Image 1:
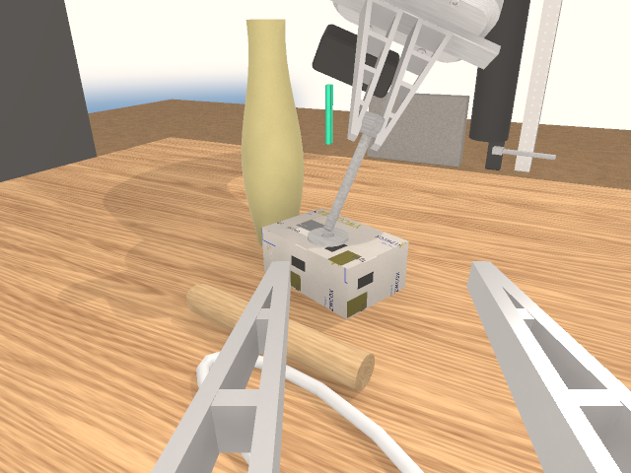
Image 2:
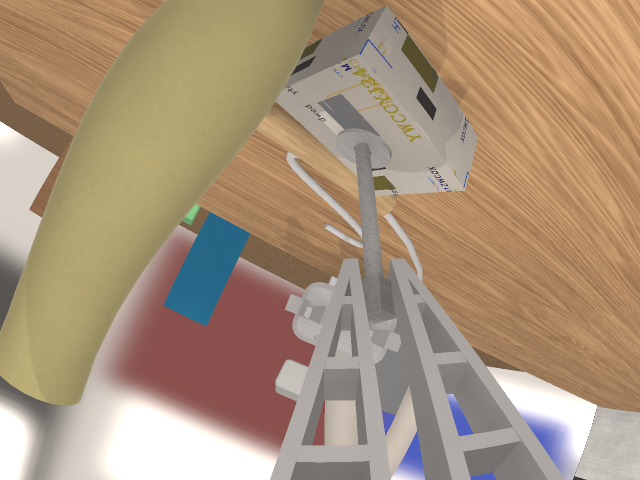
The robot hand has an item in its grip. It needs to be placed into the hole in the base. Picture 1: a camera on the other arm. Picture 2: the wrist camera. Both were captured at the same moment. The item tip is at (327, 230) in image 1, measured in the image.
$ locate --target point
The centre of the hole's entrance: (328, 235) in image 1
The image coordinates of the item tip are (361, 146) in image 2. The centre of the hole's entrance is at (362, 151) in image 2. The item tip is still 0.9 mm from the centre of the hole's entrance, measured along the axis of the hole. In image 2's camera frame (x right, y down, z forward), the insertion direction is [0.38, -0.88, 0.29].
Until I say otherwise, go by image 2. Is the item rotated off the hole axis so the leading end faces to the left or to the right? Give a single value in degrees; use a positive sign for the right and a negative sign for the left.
-20
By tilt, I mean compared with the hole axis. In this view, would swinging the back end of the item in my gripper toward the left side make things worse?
No
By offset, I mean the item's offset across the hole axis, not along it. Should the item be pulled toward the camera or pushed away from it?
pushed
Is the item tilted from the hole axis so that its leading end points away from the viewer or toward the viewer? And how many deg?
17° away
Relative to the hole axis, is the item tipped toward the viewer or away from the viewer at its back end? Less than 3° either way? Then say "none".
Toward
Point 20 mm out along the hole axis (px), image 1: (328, 196)
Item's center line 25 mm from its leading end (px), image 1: (346, 184)
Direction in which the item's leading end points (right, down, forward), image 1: [-0.38, 0.91, 0.18]
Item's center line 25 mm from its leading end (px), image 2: (367, 203)
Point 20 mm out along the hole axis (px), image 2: (342, 198)
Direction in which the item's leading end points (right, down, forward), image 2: [0.00, -0.85, 0.53]
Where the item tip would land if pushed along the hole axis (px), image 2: (362, 144)
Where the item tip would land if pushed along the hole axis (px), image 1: (327, 231)
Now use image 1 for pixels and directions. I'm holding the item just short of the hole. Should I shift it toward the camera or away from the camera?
I should shift it toward the camera.
